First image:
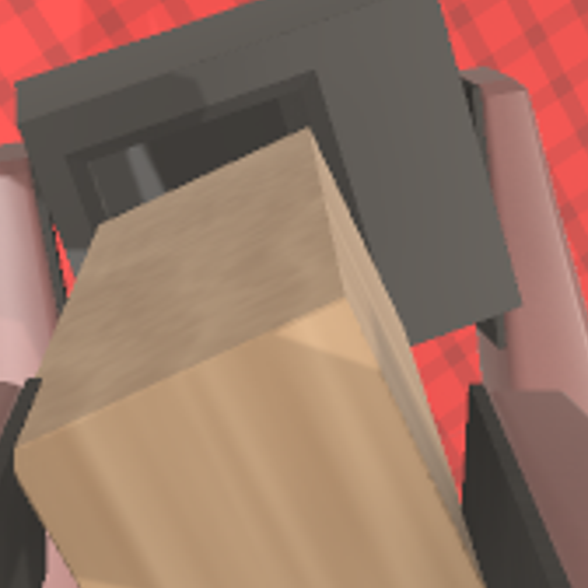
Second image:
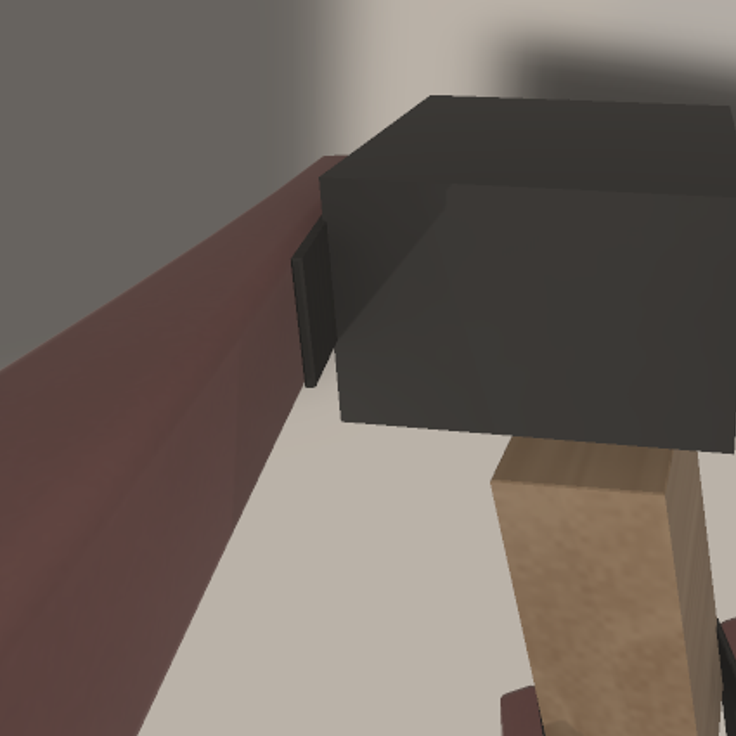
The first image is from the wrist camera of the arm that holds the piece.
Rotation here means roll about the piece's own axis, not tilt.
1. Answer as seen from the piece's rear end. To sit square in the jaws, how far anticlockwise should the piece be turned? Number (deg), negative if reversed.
-27
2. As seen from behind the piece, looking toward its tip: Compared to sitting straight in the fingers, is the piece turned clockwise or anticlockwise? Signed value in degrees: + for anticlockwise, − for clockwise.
27
